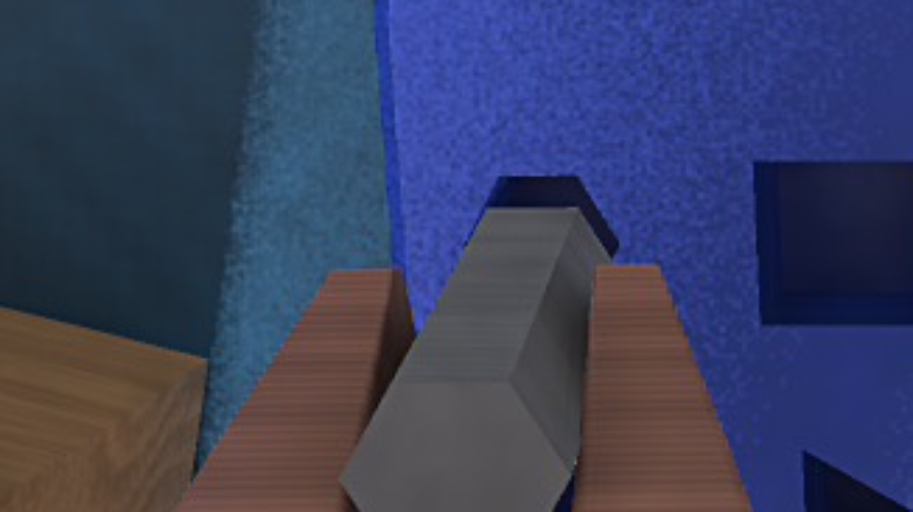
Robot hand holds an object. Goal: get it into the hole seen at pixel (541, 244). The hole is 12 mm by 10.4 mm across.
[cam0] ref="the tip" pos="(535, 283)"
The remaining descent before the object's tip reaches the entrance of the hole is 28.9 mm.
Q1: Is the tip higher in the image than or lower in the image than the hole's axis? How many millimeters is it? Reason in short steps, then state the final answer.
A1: Tip at (535, 283), hole at (541, 244)
Gap along the axis ≈ 28.9 mm
Pushed straight in, it lands at (649, 183)
Its miss has a component of 64.6 px toward the top of the picture
Scale that way ≈ 13.23 px/mm
Offset = 64.6 / 13.23 = 4.9 mm
=> Higher, 4.9 mm
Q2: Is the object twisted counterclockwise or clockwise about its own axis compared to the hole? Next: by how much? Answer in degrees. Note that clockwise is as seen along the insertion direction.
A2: Clockwise, 2 degrees
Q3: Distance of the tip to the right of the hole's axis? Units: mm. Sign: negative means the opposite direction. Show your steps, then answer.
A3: Tip at (535, 283), hole at (541, 244)
Gap along the axis ≈ 28.9 mm
Pushed straight in, it lands at (649, 183)
Its miss has a component of 108.8 px right
Scale that way ≈ 13.18 px/mm
Offset = 108.8 / 13.18 = 8.3 mm
=> +8.3
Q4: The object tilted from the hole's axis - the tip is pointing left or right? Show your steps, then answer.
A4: Tip at (535, 283)
20 mm back along its center line: (486, 402)
If it were straight, that would be at (423, 383)
The difference has a component of 60.6 px right
At about 18.72 px/mm, that's 60.6 / 18.72 = 3.2 mm
Its tail end leans asin(3.2 / 20) = 9° that way, so its tip points left
=> Left
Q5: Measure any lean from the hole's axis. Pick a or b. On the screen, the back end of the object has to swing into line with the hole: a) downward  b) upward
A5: b
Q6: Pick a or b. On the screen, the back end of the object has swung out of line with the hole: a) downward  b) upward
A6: a
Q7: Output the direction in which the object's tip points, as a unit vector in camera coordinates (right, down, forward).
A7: [0.00, -0.22, 0.98]
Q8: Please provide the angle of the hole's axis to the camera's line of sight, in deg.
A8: 22 degrees
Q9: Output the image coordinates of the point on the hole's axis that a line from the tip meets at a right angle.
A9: (407, 355)
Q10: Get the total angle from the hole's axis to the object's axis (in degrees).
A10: 10 degrees
